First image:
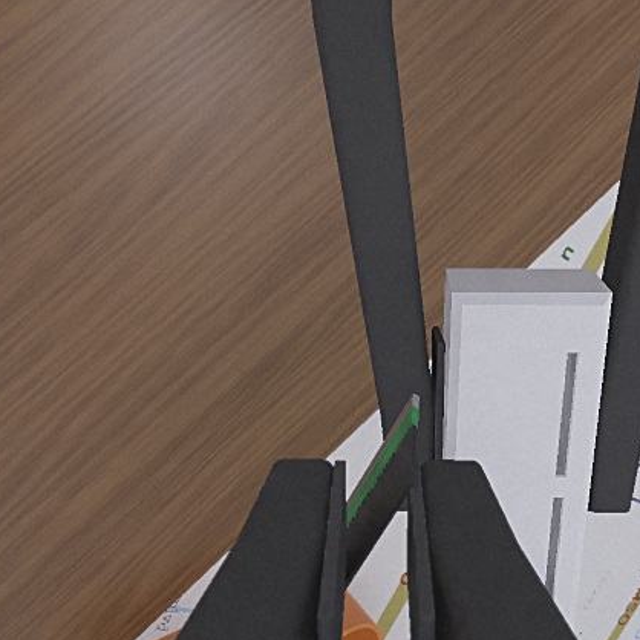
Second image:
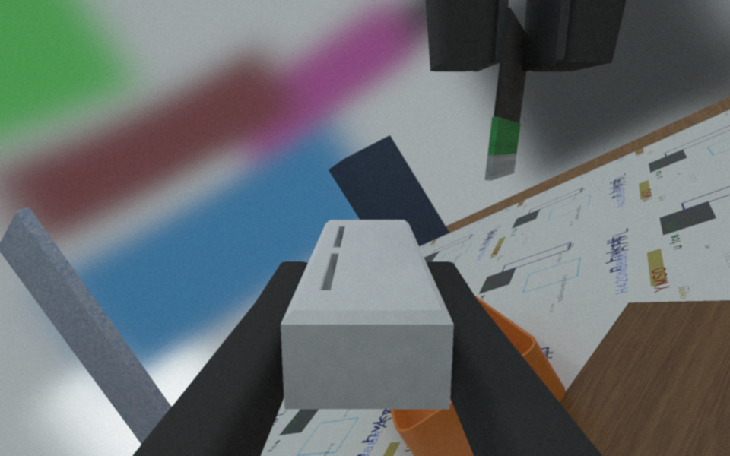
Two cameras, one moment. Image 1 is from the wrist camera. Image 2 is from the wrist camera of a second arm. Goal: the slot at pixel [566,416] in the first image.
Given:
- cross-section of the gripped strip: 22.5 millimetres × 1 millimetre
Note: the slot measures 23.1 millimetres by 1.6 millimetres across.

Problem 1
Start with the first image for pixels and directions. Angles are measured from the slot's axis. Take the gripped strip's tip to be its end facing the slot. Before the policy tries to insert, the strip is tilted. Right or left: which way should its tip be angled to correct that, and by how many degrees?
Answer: Left, 3 degrees
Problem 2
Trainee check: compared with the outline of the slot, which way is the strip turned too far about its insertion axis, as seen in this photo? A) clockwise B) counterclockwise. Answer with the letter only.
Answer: A
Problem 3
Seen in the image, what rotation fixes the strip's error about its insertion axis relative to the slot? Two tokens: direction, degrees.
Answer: anticlockwise 28
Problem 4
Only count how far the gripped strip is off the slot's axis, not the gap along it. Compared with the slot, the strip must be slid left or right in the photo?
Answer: Right
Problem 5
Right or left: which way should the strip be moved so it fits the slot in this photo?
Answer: right
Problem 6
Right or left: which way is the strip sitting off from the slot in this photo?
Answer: left
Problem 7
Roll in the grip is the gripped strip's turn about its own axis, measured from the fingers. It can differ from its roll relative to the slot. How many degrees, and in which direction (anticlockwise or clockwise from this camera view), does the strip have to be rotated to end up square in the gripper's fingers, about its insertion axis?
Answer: 28°, anticlockwise
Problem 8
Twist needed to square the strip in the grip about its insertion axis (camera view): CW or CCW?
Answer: CCW
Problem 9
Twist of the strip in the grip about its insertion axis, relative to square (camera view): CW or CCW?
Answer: CW
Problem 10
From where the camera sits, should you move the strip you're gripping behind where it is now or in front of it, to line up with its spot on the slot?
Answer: Behind
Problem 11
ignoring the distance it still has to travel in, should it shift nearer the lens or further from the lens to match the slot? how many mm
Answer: further from the lens, 11 mm
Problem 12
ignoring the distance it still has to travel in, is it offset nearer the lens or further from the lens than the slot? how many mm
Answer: nearer the lens, 11 mm
